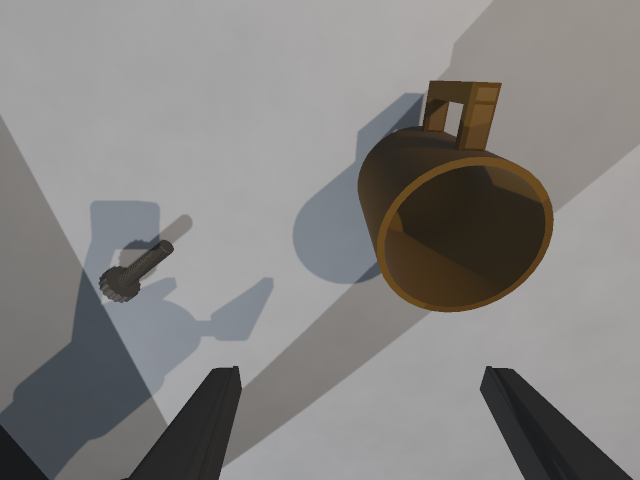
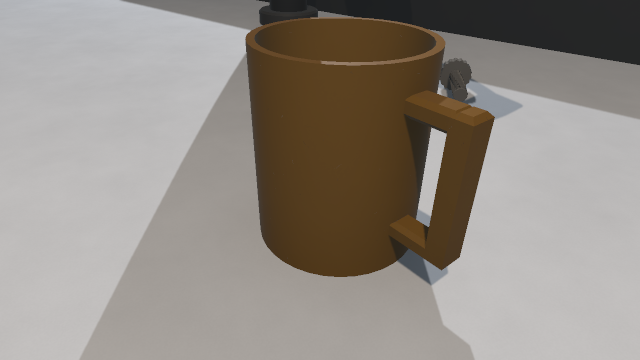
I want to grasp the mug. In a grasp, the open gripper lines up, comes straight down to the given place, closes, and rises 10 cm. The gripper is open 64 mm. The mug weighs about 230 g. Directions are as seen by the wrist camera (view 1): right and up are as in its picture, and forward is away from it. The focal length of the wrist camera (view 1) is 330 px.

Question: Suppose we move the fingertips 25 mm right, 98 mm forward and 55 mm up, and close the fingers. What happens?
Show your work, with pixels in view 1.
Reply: Open fingertips: (326, 207) and (440, 207)
Their height above the table: 58 mm
Way in: clear.
The fingers overlap it by 37 mm from their tips.
Width at the pads: 4 mm
Once gripped, the pads press on it head-on.
Weight: about 230 g
Center of mass: (431, 193), 38 mm horizontally from the middle of where it's gripped
The pads can hold that.
Answer: It's held firmly, and lifts cleanly.
